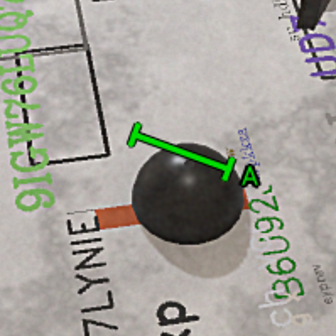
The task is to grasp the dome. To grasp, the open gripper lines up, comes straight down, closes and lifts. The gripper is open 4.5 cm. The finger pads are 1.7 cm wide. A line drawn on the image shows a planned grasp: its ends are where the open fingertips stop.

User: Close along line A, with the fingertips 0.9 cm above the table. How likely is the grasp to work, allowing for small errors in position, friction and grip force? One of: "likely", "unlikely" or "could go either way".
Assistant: unlikely
